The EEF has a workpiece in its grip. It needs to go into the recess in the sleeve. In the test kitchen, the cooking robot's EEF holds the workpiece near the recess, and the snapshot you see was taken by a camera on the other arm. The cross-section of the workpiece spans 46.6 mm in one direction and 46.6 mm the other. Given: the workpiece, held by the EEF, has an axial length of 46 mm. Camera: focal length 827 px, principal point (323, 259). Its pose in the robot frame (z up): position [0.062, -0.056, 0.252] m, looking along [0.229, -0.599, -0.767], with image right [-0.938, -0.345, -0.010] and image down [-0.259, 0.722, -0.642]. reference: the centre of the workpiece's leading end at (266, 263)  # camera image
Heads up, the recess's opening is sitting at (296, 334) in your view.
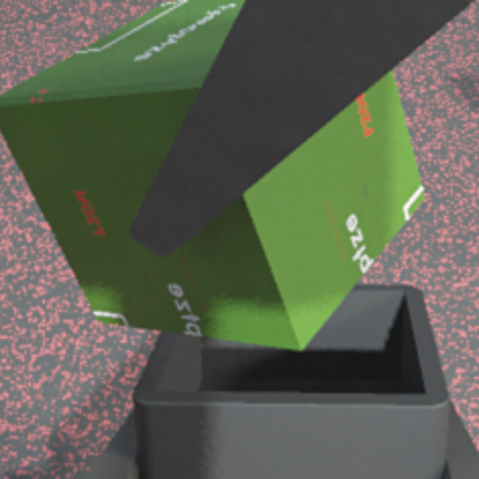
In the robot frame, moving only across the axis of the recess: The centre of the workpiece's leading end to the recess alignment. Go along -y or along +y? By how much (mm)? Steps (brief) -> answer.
Move right ≈ 5.9 mm, along [-0.92, -0.38, -0.04]
Move farther from the camera ≈ 6.4 mm, along [0.35, -0.79, -0.49]
y: 5.9 × -0.38 + 6.4 × -0.79 = -7.3 mm
Final answer: -y, 7.3 mm

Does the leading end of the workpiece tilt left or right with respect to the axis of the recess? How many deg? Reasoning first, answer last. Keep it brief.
Leading end at (266, 263)
30 mm back along its center line: (211, 119)
If it were straight, that would be at (263, 105)
The difference has a component of 50.9 px left
At about 5.75 px/mm, that's 50.9 / 5.75 = 8.9 mm
Its rear end leans asin(8.9 / 30) = 17° that way, so its leading end points right
Final answer: right, 17 deg

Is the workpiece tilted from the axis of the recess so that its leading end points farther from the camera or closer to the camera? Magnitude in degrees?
farther, 9 deg

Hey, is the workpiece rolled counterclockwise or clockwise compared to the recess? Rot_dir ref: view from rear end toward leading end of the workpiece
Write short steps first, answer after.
Across its leading end, its midline runs from (180, 258) to (366, 270)
Matched to the recess, that would run from (156, 292) to (380, 234)
So it's rolled about 31° clockwise
Final answer: clockwise

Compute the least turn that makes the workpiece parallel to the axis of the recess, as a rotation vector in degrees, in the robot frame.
[14, -10, -8]

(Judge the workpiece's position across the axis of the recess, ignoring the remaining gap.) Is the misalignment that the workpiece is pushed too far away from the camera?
No

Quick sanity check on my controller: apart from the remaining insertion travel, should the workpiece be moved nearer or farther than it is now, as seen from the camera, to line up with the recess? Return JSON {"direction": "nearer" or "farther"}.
{"direction": "farther"}

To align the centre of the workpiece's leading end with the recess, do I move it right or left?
right

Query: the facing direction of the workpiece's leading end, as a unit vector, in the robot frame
[-0.37, 0.22, -0.91]

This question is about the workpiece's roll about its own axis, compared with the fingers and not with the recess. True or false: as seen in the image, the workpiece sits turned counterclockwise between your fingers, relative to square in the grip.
False
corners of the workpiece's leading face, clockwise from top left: (107, 324), (241, 202), (419, 204), (301, 350)
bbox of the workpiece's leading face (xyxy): [107, 202, 419, 350]
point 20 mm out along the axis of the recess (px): (296, 241)
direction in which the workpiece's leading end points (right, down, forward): [0.28, 0.83, 0.48]
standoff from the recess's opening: 18.0 mm
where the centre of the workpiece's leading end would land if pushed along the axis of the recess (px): (267, 348)
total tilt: 19 deg
